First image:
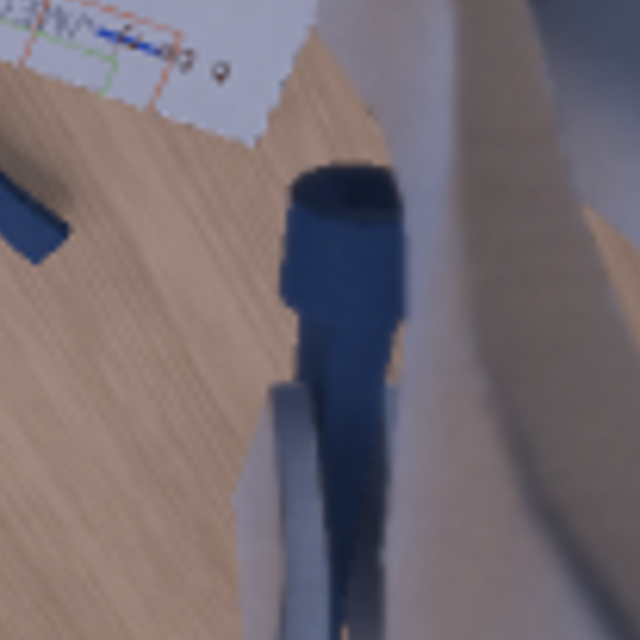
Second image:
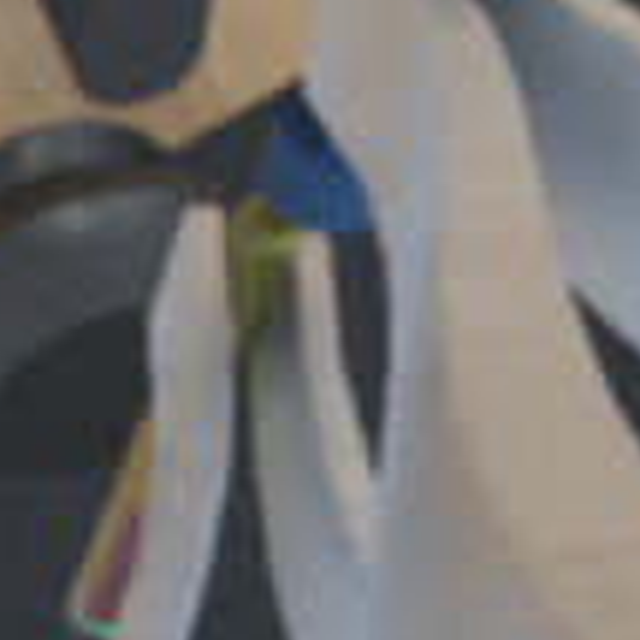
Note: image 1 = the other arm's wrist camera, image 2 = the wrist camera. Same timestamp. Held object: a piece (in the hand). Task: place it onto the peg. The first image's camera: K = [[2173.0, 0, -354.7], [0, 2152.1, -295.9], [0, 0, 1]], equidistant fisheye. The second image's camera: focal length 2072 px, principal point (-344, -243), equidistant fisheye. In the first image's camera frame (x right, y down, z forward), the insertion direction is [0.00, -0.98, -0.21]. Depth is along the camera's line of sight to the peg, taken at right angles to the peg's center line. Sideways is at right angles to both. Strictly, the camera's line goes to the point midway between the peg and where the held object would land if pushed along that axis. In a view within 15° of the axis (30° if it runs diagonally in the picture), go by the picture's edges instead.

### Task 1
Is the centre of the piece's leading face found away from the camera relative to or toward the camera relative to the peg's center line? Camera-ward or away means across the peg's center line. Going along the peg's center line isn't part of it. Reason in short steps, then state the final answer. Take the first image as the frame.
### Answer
The first image: leading end at (363, 191), peg at (404, 123)
The second image: leading end at (320, 183), peg at (275, 216)
Let g be the gap along the axis, d the offset away from the first image's camera, and s the offset to the right in the first image
s ≈ -2.4 mm
In the first image it looks 5.4 mm out along the axis: 0.92 g - 0.38 d = 5.4
In the second image it looks 4.0 mm out along the axis: 0.61 g + 0.58 d - 0.54 s = 4.0
Solving: g = 5.4 mm, d = -1.1 mm
Final answer: Toward
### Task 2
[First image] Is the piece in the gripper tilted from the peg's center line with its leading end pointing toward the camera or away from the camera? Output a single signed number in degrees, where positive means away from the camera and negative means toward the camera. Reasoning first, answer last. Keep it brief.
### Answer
Leading end at (363, 191)
20 mm back along its center line: (331, 420)
If it were straight, that would be at (331, 420)
The difference has a component of 0.0 px toward the camera
At about 6.38 px/mm, that's 0.0 / 6.38 = 0.0 mm
Its tail end leans asin(0.0 / 20) = 0° that way
Final answer: 0
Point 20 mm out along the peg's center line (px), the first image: (372, 357)
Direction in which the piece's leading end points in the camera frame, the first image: [0.00, -0.98, -0.21]
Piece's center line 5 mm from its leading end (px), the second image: (335, 148)
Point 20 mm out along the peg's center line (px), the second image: (333, 72)
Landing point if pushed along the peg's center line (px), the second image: (305, 219)
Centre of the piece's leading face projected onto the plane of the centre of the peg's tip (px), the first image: (371, 125)
